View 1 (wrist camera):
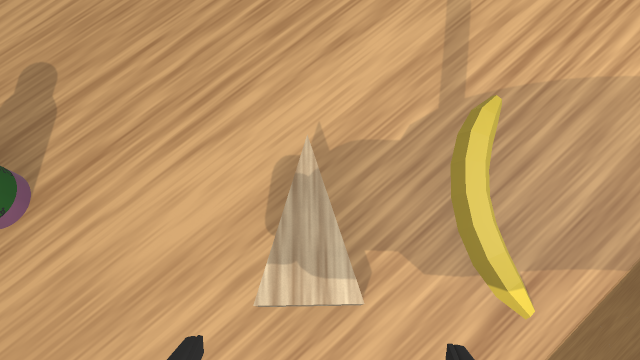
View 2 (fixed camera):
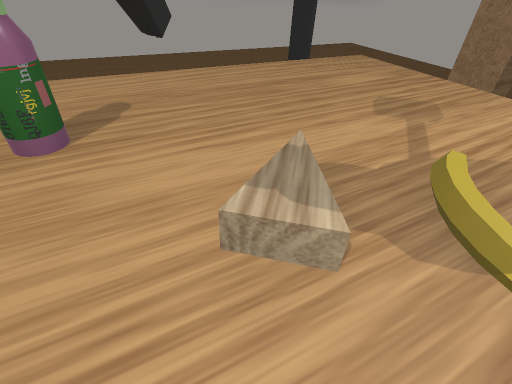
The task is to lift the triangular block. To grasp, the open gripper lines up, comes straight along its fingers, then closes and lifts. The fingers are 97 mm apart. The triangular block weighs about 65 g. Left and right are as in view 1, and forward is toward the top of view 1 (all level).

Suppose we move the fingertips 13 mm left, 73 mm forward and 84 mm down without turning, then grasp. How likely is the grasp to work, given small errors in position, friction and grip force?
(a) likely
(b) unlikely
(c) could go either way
c

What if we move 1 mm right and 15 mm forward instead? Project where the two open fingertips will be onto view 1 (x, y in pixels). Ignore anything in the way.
[208, 305] and [444, 313]
